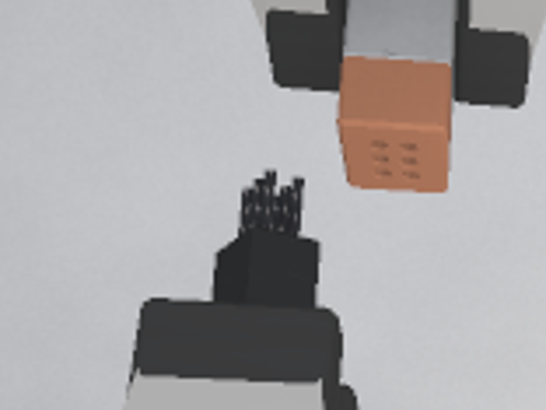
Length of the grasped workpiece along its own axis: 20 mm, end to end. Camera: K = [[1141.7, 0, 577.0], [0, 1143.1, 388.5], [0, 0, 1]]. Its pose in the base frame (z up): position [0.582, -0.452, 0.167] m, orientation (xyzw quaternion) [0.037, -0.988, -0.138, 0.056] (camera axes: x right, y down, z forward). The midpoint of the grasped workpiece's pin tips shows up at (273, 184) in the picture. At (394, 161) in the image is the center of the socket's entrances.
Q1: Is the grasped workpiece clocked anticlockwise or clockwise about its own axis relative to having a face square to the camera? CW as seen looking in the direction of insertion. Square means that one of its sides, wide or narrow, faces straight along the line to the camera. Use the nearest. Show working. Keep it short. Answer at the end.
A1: Across its tip, its midline runs from (255, 179) to (290, 188)
Square to the camera, that would run from (254, 181) to (291, 186)
So it's rolled about 21° clockwise
So: Clockwise
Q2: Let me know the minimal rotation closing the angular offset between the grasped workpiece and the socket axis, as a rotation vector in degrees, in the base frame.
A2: [6, 0, 0]
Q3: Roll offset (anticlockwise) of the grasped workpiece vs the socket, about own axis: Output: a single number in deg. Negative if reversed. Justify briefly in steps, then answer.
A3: Across its tip, its midline runs from (255, 179) to (290, 188)
Matched to the socket, that would run from (254, 182) to (291, 185)
So it's rolled about 32° clockwise
So: -32
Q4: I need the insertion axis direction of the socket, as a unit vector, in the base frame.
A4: [0.00, -0.83, -0.56]
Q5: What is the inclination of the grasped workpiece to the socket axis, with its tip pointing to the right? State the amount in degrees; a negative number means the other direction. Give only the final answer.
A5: -1
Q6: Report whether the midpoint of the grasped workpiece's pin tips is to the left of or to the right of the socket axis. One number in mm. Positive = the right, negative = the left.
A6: -10.4
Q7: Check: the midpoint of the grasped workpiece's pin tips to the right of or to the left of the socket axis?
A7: Left
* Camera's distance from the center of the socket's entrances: 10.7 cm
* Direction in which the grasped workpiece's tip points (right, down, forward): [0.03, -0.98, 0.21]
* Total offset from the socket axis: 10.5 mm
